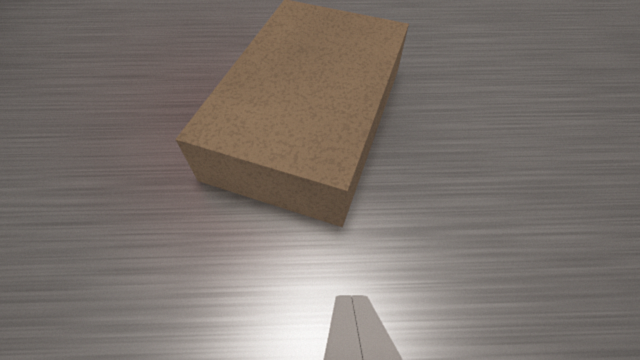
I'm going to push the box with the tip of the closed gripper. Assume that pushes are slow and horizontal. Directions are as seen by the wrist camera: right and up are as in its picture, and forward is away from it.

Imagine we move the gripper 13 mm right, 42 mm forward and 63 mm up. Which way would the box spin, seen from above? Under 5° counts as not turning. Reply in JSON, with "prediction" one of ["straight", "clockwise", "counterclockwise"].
{"prediction": "straight"}

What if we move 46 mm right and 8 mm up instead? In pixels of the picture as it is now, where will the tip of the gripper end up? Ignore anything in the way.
[495, 276]

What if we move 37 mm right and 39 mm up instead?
[465, 178]
